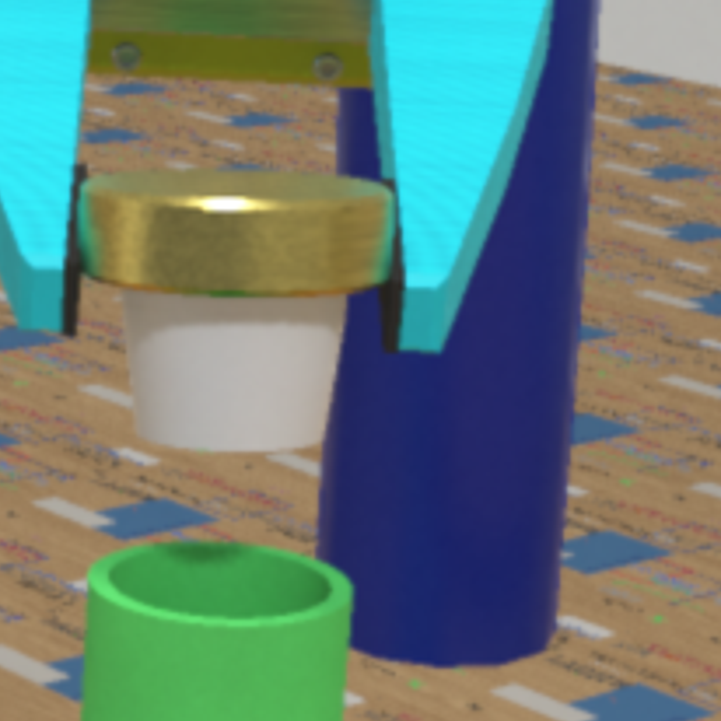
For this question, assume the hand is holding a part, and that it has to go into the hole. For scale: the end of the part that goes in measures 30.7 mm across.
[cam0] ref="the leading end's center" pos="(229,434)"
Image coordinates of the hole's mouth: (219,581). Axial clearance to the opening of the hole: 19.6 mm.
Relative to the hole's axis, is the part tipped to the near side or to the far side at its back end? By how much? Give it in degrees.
5° to the far side

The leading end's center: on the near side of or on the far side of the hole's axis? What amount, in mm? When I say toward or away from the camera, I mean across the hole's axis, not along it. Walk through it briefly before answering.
Leading end at (229,434), hole at (219,581)
Gap along the axis ≈ 19.6 mm
Pushed straight in, it lands at (221,568)
Its miss has a component of 13.2 px to the far side
Scale that way ≈ 2.26 px/mm
Offset = 13.2 / 2.26 = 5.8 mm
Answer: 5.8 mm to the far side

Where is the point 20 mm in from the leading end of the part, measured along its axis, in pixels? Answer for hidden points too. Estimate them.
(233,291)

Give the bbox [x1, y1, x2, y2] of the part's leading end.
[136, 418, 322, 451]

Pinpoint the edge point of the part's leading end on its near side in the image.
(228,451)

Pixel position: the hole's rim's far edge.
(221,547)

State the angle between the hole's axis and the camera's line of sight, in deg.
72

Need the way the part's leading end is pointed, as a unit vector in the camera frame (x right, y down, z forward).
[-0.02, 0.99, 0.17]

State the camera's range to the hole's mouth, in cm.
45.0 cm

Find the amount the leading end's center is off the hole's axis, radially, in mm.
5.9
